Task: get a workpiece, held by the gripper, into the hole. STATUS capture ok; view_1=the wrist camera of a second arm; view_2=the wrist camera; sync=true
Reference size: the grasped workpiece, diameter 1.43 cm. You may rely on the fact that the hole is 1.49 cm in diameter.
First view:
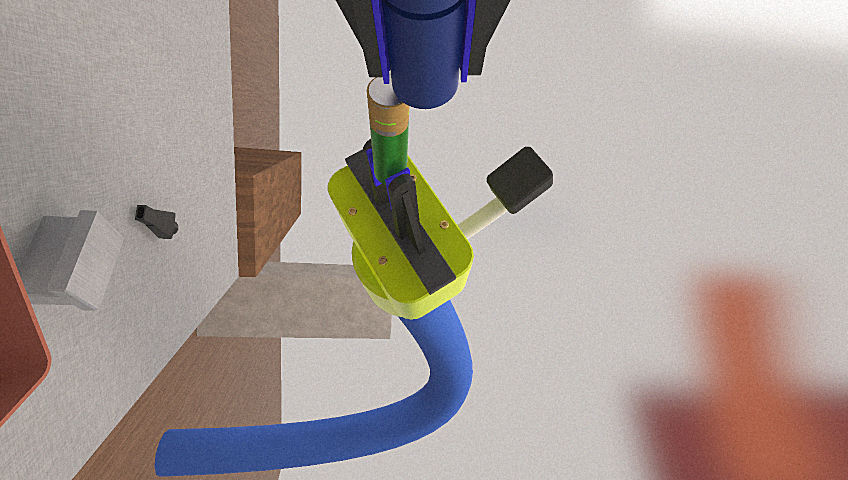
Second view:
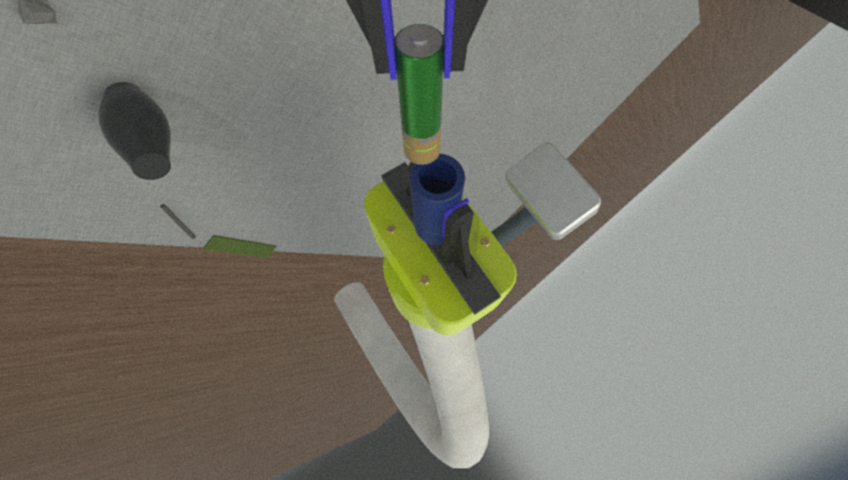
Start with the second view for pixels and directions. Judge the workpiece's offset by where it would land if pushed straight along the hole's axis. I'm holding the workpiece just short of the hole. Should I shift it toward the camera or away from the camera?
I should shift it toward the camera.
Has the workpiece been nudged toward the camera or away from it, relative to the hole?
Away from it
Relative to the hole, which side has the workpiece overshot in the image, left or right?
Left
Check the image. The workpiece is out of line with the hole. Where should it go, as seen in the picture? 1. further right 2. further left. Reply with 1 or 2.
1
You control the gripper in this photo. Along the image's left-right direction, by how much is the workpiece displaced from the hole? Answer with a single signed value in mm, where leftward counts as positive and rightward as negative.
+6.2 mm
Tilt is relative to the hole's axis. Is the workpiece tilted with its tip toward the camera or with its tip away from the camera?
It's tilted 5° with its tip toward the camera.
